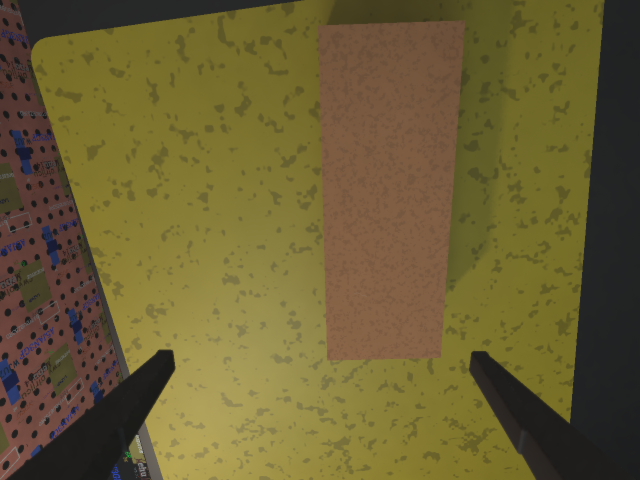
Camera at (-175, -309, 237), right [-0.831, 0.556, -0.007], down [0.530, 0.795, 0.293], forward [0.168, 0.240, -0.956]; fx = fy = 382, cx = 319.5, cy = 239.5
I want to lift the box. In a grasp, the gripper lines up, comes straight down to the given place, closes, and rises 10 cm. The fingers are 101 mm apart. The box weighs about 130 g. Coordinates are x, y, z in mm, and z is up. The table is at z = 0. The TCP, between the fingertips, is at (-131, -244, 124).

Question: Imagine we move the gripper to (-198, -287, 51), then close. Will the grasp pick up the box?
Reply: No

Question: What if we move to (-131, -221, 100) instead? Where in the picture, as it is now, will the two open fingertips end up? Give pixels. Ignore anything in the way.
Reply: (232, 365) and (473, 366)

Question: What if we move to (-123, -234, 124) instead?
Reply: (175, 390) and (462, 391)

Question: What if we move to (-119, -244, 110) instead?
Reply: (165, 352) and (428, 353)

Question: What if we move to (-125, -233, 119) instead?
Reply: (185, 380) and (462, 381)
